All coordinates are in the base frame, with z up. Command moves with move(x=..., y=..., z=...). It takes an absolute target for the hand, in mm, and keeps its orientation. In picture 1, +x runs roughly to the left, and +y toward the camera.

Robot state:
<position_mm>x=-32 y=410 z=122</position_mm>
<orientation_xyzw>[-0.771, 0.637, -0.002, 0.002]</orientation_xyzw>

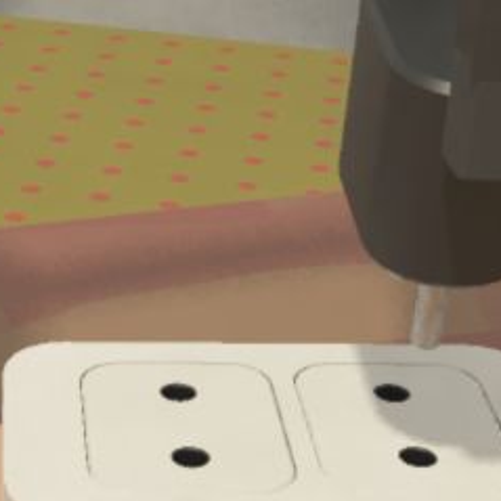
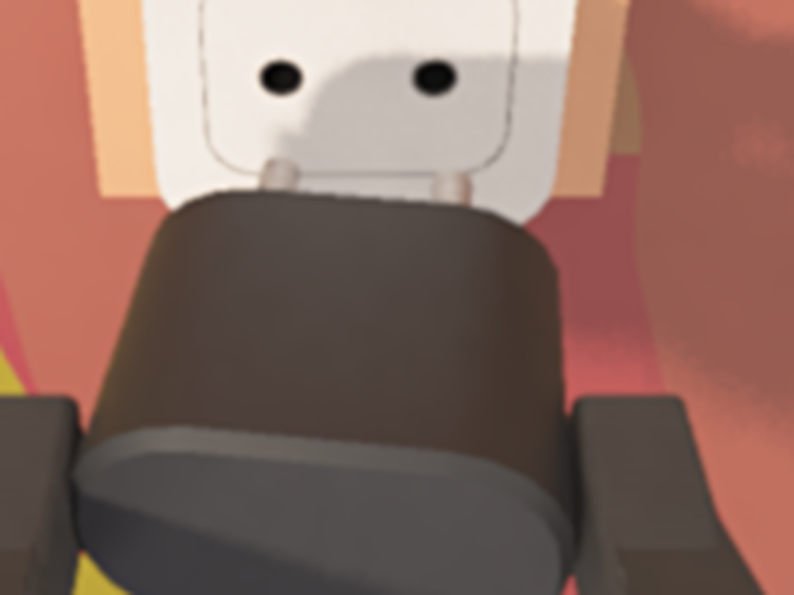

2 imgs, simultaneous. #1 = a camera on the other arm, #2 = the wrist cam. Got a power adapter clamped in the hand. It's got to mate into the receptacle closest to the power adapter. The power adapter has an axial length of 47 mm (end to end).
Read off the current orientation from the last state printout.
[-0.771, 0.637, -0.002, 0.002]
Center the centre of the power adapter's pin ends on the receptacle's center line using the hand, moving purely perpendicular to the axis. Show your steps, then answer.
Now at x=-32 y=410 z=122
Move by x=-1 y=0 z=0
x: -32 - 1 = -33
y: 410 + 0 = 410
z: 122 + 0 = 122
Final answer: move(x=-33, y=410, z=122)
